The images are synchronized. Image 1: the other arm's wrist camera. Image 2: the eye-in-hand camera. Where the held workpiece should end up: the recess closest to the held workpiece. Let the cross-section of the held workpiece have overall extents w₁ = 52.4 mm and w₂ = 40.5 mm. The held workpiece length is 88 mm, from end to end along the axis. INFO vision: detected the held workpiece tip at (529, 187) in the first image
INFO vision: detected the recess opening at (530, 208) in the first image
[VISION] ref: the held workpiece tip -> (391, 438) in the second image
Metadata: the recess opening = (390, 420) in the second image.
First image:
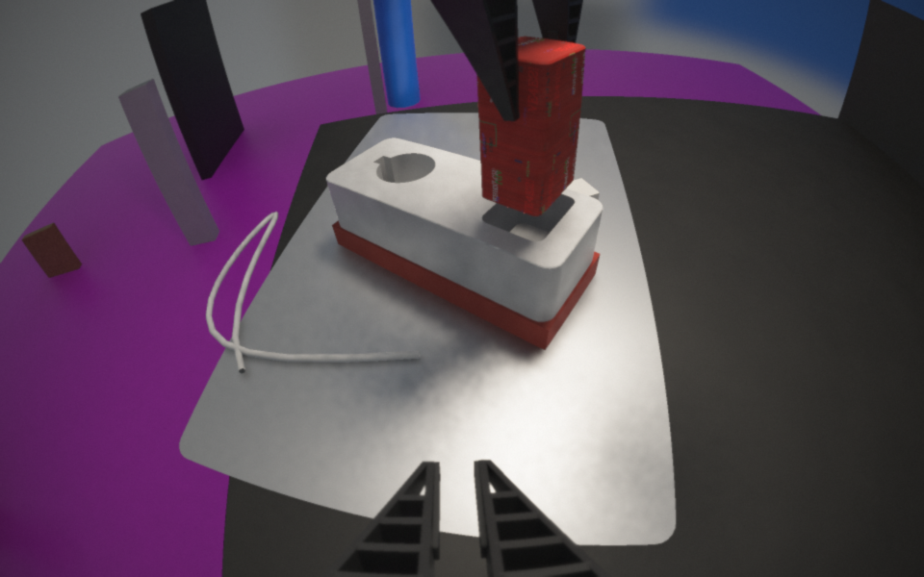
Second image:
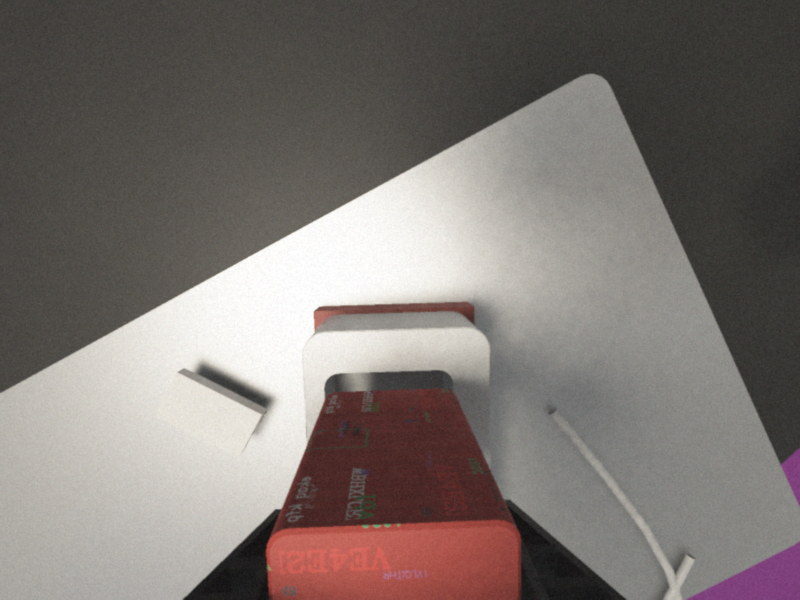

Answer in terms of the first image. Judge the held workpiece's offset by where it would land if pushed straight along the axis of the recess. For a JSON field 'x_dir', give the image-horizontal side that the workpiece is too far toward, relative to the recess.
left

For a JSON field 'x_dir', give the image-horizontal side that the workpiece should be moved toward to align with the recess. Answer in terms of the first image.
right
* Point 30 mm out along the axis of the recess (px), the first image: (532, 168)
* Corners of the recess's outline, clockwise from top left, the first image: (477, 219), (521, 180), (578, 199), (540, 244)
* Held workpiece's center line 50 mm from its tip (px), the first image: (532, 112)
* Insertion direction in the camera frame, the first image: [0.06, 0.69, 0.73]
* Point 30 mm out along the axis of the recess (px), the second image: (390, 451)
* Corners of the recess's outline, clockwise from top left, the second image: (323, 373), (453, 369), (454, 465), (327, 470)
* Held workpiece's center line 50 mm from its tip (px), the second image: (393, 511)
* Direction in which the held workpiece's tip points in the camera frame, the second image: [-0.03, -0.12, 0.99]
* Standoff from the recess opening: 16.2 mm
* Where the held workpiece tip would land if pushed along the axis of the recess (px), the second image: (391, 422)
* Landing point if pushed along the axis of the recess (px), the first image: (528, 208)
